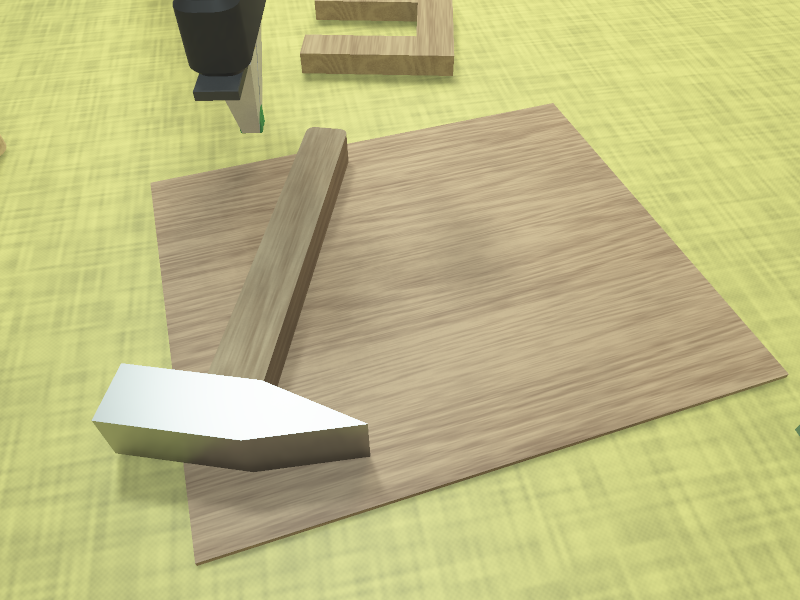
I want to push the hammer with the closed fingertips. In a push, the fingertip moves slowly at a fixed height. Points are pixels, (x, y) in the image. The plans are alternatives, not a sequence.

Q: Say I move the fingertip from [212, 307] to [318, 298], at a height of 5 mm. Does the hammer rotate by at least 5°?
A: Yes

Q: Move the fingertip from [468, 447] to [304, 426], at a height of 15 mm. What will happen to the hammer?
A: It slides, and turns clockwise by about 5° (seen from above).

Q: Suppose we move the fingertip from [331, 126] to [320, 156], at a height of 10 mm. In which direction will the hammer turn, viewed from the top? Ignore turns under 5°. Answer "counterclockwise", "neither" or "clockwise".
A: neither

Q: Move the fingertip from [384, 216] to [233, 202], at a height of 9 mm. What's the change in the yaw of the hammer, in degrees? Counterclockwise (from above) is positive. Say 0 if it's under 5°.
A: 26

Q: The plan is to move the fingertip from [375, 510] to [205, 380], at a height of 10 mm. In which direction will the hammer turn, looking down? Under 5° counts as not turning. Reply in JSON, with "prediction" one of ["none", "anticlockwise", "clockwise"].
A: {"prediction": "anticlockwise"}

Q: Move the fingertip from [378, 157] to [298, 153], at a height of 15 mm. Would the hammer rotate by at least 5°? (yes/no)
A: yes

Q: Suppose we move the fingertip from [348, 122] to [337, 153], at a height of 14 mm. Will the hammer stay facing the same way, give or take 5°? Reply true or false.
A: true

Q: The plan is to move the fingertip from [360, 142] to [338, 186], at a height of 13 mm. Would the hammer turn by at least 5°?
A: No

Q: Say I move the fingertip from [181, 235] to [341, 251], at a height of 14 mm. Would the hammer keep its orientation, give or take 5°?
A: No.

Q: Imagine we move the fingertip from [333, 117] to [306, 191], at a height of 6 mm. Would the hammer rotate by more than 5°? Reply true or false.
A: false
